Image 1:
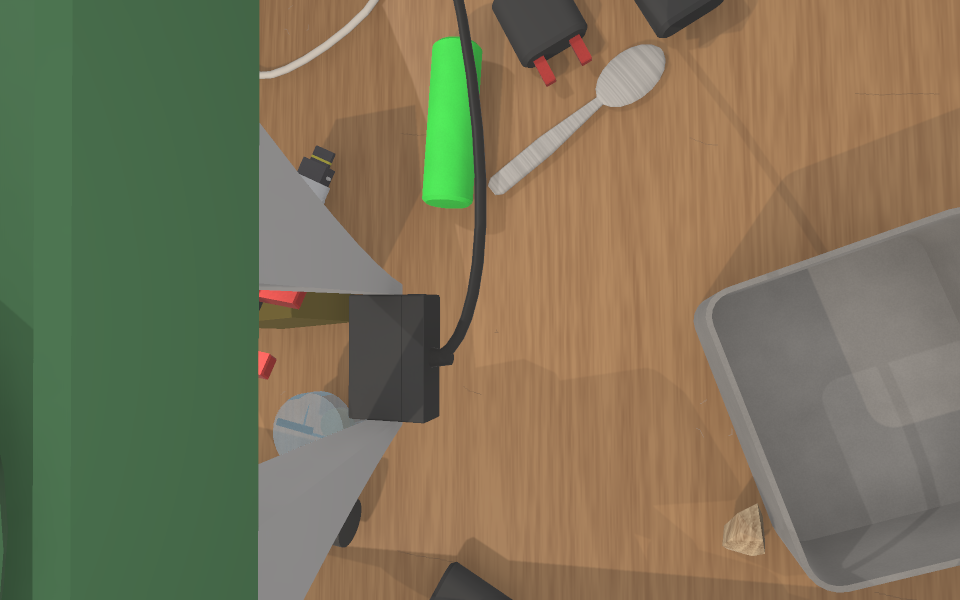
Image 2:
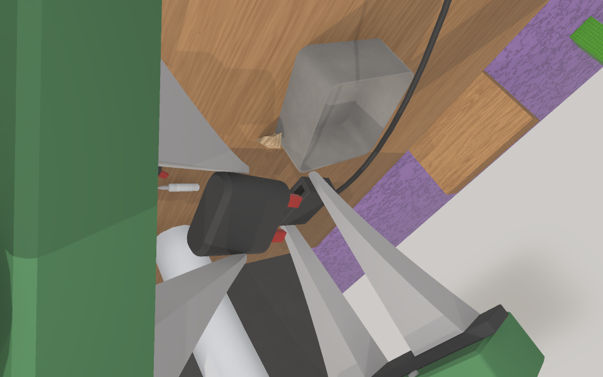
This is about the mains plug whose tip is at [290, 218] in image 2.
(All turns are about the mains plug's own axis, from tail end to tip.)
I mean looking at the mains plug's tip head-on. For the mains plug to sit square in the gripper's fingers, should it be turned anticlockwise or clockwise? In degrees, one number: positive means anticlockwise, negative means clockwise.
-25
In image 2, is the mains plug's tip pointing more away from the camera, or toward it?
away
